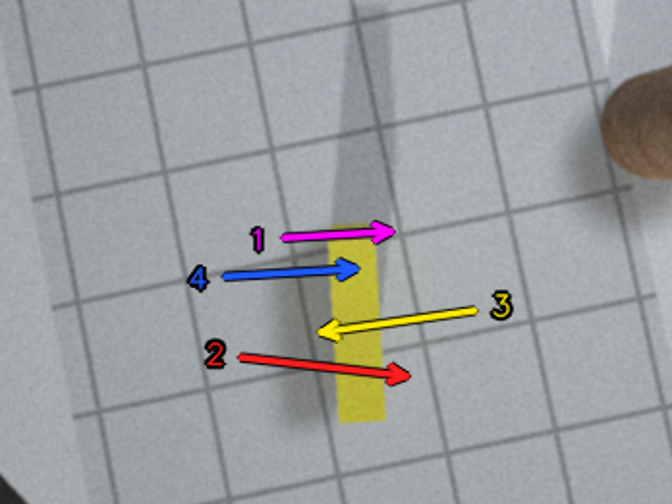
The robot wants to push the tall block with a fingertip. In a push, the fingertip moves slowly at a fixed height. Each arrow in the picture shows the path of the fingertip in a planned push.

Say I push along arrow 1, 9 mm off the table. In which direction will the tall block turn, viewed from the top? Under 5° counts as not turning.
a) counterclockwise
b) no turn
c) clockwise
c
